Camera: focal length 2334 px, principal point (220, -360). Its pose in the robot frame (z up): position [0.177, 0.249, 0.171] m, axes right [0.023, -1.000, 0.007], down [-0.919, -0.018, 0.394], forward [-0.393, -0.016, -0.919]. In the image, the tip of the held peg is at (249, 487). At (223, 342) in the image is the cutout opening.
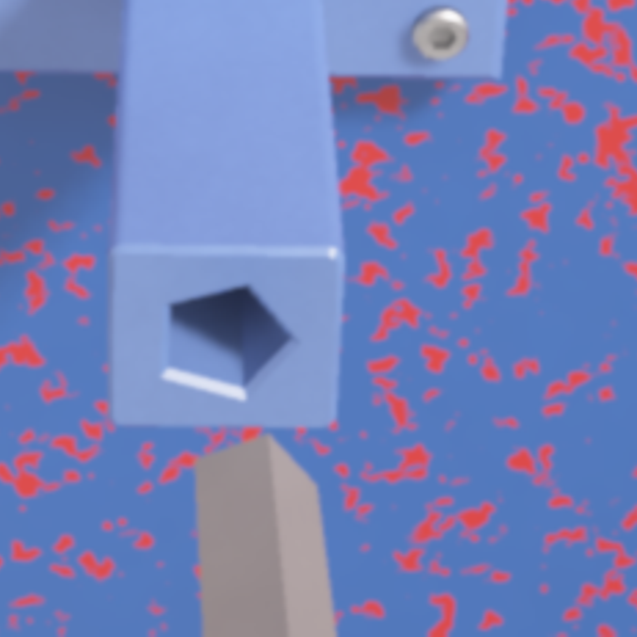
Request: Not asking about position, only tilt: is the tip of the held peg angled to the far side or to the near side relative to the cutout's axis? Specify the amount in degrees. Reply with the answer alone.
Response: far side, 7.3°

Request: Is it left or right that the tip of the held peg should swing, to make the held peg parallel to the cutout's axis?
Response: right

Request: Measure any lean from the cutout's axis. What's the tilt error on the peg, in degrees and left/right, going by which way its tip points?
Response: 2.1° left

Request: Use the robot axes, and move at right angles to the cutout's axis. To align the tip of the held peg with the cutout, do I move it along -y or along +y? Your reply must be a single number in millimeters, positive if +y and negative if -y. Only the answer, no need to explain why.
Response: 1.5

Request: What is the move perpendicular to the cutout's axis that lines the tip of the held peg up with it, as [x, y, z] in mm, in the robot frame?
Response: [2.5, 1.5, 0.0]

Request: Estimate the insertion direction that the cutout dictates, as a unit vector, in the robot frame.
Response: [0.00, 0.00, -1.00]

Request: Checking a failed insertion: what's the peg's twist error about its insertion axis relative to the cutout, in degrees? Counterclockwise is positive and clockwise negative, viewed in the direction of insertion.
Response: 3.7°

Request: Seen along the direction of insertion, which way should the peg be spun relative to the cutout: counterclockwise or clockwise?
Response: It should be spun clockwise.

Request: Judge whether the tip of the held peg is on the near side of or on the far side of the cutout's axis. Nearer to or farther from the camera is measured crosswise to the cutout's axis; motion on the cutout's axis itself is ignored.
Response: far side

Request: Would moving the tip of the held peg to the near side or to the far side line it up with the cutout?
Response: near side

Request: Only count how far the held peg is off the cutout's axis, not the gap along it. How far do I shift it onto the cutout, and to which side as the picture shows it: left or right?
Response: 1.4 mm to the left

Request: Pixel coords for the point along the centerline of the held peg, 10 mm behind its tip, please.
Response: (259, 600)

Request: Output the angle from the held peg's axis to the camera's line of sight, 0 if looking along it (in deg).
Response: 35.9°

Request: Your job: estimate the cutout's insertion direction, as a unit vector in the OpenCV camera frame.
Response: [-0.01, -0.39, 0.92]

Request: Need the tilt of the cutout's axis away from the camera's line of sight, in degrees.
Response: 39.9°

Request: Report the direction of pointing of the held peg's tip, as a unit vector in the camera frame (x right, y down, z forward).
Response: [-0.04, -0.27, 0.96]

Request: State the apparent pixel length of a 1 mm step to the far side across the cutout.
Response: 12.9

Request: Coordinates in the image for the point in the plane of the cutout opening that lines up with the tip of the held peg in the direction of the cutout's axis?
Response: (246, 374)

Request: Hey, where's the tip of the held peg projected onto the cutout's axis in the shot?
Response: (225, 453)

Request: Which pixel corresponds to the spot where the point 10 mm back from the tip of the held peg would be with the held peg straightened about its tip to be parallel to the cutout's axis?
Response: (253, 619)

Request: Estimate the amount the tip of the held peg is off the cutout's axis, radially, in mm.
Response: 2.9 mm
